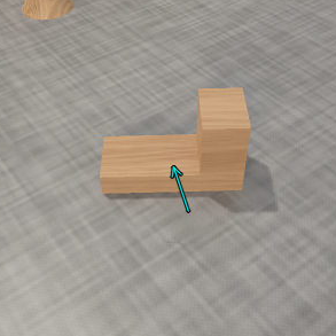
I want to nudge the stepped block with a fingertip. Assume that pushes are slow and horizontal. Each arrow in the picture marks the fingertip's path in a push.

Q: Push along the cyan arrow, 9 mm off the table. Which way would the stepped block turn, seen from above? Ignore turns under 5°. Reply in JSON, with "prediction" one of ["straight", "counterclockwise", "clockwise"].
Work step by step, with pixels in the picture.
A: The push goes from (188, 211) to (173, 167).
In the picture, it goes mostly up.
The center of mass is at (191, 149). Projected to the push's height, it's at (191, 159).
The push's line passes left of the center of mass.
Pushing up, left of the center of mass, turns it clockwise.
Answer: {"prediction": "clockwise"}
